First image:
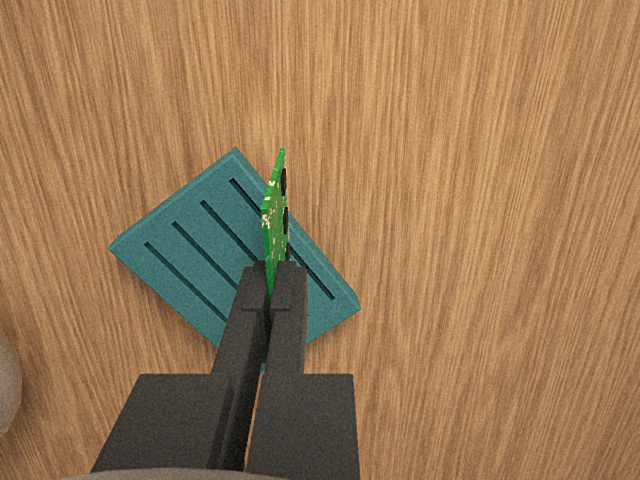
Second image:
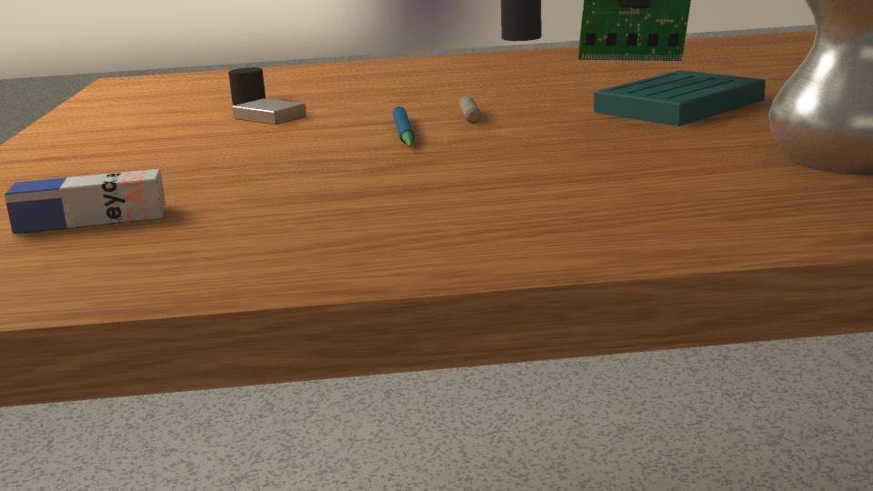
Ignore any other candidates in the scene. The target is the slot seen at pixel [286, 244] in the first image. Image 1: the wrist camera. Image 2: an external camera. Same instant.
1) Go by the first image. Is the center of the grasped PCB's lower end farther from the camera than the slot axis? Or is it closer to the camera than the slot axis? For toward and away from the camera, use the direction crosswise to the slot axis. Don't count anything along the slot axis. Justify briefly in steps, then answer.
The first image: leading end at (287, 237), slot at (286, 244)
The second image: leading end at (630, 60), slot at (644, 81)
Let g be the gap along the axis, d the offset away from the first image's camera, and s the offset to the right in the first image
s ≈ 0.6 mm
In the first image it looks -2.5 mm out along the axis: 0.43 g + 0.9 d = -2.5
In the second image it looks 14.3 mm out along the axis: 0.98 g + 0.05 d + 0.18 s = 14.3
Solving: g = 15.0 mm, d = -9.9 mm
Final answer: Closer
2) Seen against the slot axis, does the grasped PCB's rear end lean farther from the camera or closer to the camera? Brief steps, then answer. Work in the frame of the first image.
If it were straight, the grasped PCB would be seen about 25° from end-on
It's seen about 30° from end-on
Its rear end leans 30 - 25 = 5° farther from the camera, so its leading end points closer to the camera
Final answer: Farther
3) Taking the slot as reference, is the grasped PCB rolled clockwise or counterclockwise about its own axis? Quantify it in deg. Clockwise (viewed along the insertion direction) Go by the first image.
35° clockwise
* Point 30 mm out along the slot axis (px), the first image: (287, 279)
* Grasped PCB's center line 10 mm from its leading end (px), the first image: (285, 251)
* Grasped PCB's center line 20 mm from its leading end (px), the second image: (633, 30)
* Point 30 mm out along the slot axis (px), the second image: (645, 36)
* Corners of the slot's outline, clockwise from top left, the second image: (608, 90), (674, 73), (677, 73), (611, 90)
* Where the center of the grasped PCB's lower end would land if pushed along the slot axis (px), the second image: (629, 82)
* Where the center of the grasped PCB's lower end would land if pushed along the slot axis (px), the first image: (286, 222)
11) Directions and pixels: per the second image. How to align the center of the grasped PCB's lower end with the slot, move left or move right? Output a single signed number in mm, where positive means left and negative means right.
-9.7
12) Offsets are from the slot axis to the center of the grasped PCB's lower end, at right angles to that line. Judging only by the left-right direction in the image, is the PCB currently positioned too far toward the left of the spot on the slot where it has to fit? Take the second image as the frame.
Yes
